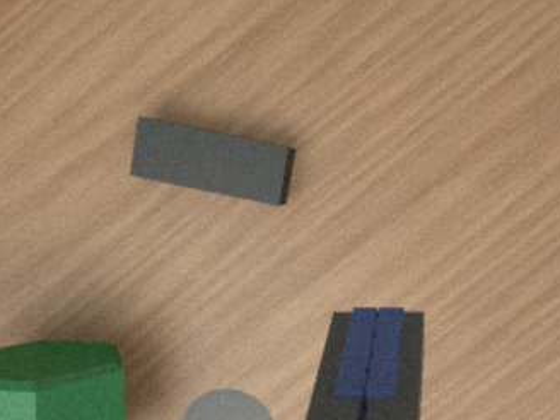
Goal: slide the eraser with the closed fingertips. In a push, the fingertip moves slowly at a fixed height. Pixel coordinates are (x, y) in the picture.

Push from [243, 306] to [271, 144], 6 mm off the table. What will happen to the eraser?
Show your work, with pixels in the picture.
In the picture, it goes mostly up.
The center of mass is at [214, 161].
The push's line passes right of the center of mass.
Pushing up, right of the center of mass, turns it counterclockwise.
Answer: It slides, and turns counterclockwise by about 45° (seen from above).
